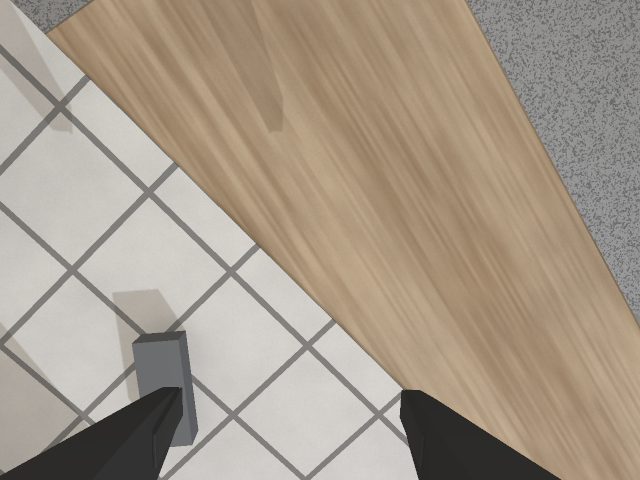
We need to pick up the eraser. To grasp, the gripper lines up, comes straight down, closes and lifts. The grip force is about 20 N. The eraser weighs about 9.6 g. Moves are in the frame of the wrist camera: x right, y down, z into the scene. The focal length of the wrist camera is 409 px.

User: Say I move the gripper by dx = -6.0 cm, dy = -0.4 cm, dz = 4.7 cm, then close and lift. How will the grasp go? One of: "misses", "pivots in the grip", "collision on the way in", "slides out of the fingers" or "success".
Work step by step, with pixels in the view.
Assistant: Open fingertips: [89, 352] and [255, 355]
Their height above the table: 0.2 cm
Way in: clear.
The fingers overlap it by 0.9 cm from their tips.
Width at the pads: 2.0 cm
Once gripped, the pads press on it head-on.
Weight: about 9.6 g
Center of mass: [166, 389], 1.6 cm horizontally from the middle of where it's gripped
The pads can hold that.
Answer: success
